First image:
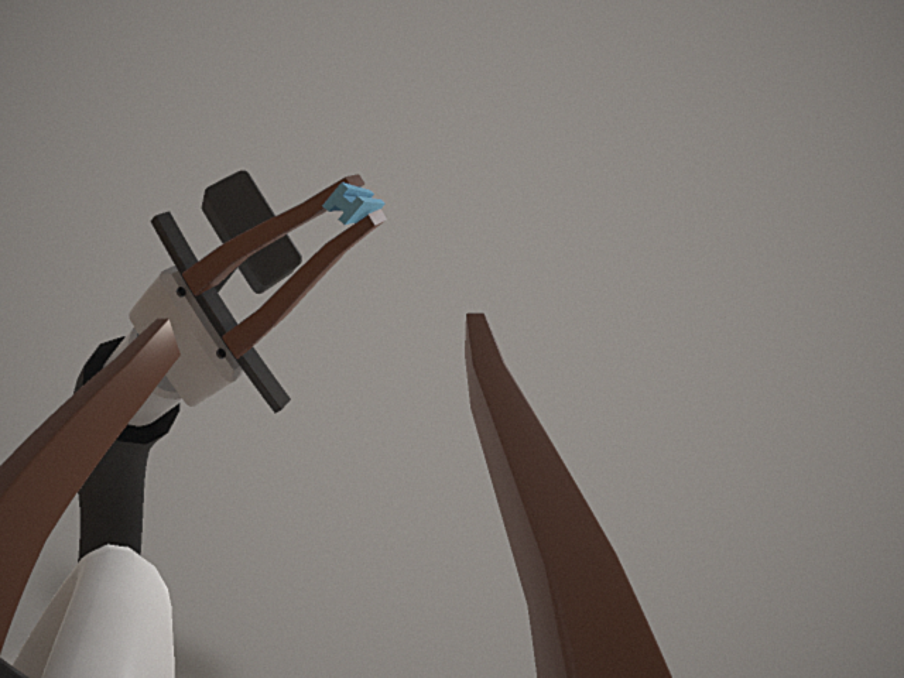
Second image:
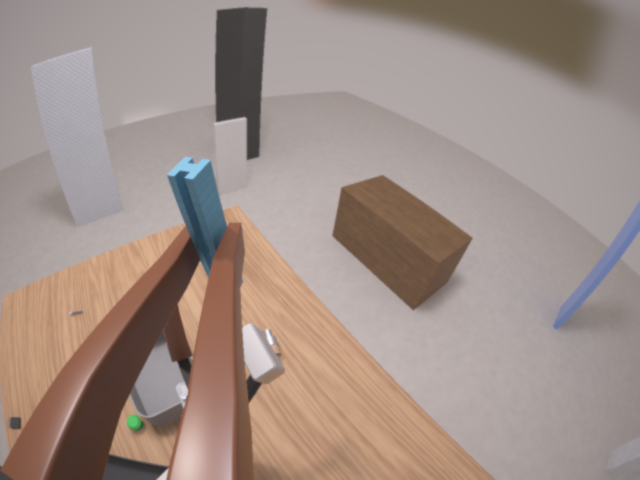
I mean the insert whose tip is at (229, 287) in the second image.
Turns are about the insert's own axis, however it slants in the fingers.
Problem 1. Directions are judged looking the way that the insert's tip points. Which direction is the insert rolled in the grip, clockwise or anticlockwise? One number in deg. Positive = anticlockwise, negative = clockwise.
-17

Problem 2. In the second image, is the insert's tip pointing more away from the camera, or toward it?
away
